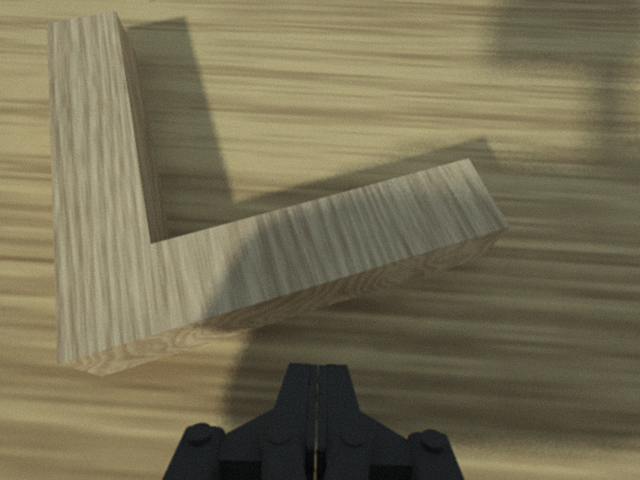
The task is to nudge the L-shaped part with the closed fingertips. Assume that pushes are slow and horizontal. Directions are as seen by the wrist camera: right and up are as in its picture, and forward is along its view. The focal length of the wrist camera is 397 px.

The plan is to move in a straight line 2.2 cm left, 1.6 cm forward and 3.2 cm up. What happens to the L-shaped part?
It slides along with almost no turn.
